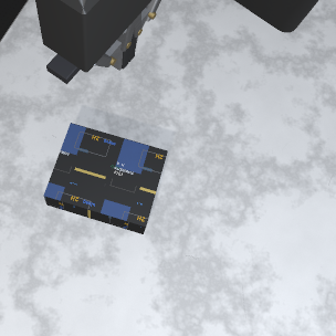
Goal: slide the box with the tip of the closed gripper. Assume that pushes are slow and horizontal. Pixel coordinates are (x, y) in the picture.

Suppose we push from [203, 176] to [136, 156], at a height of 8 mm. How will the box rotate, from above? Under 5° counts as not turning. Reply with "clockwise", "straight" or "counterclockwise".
counterclockwise
